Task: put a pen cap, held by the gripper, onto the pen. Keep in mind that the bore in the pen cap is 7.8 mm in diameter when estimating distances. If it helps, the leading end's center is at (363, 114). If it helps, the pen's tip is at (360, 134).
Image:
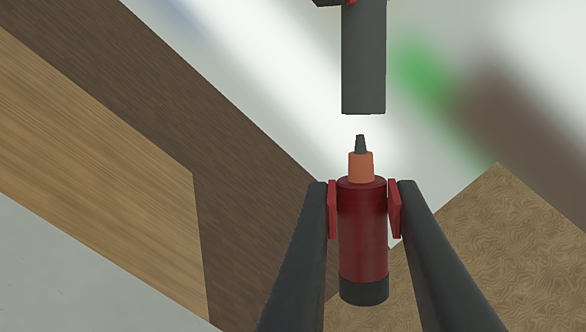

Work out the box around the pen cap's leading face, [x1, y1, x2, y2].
[341, 113, 385, 114]

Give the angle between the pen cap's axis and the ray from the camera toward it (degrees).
88 deg

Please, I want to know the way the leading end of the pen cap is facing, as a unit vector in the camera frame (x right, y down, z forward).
[0.01, 0.99, 0.13]

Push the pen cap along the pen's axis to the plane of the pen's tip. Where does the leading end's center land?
(363, 135)

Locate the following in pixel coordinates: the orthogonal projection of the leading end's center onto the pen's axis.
(359, 113)

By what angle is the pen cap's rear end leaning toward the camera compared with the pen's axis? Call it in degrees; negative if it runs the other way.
-6

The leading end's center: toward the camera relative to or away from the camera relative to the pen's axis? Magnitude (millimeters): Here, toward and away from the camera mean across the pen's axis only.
toward, 1.4 mm

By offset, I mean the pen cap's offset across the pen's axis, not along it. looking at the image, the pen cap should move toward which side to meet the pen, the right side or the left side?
the left side

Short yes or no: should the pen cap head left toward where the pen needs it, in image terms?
Yes

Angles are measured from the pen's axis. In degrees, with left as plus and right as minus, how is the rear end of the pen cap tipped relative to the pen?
-2°

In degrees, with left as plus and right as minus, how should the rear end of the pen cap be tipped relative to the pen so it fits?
+2°
